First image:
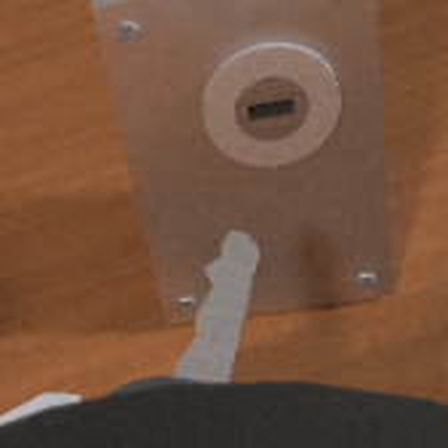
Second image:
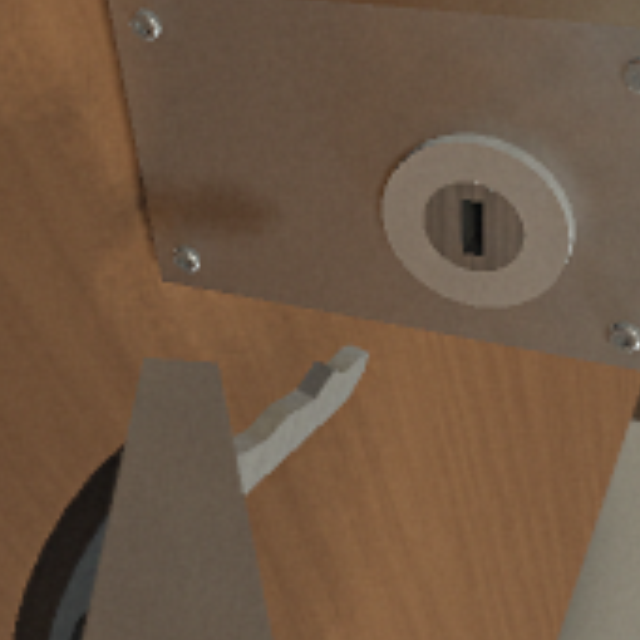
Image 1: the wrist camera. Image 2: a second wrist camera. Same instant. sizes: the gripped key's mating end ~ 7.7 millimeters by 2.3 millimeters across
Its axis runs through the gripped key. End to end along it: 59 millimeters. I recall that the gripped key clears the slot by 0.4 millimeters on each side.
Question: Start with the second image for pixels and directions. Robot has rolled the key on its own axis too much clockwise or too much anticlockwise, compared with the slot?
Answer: clockwise
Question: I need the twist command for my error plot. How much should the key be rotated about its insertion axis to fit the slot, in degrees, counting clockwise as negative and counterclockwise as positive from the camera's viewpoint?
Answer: 14°
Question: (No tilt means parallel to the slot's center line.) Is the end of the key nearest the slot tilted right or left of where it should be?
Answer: right
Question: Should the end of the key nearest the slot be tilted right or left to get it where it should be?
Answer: left
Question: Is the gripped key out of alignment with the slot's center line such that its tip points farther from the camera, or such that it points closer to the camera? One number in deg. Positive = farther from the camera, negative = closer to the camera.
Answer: 10
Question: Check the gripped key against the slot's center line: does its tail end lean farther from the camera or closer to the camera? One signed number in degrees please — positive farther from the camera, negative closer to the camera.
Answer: -10
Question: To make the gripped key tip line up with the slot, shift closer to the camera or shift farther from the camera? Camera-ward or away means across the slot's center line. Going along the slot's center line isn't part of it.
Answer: farther
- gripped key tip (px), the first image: (237, 236)
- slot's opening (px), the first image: (271, 109)
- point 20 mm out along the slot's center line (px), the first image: (280, 167)
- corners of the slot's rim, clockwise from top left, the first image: (247, 106), (293, 98), (295, 112), (249, 120)
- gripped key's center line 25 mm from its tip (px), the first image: (208, 351)
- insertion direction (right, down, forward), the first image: [0.08, -0.64, 0.76]
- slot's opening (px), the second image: (473, 227)
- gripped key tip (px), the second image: (357, 357)
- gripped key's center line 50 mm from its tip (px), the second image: (95, 591)
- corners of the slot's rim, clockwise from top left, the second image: (461, 198), (484, 202), (484, 256), (462, 252)
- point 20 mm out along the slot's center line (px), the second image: (417, 318)
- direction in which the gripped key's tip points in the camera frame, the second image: [0.54, -0.45, 0.71]
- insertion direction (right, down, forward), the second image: [0.46, -0.65, 0.61]
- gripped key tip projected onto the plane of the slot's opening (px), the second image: (473, 174)
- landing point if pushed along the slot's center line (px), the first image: (227, 115)
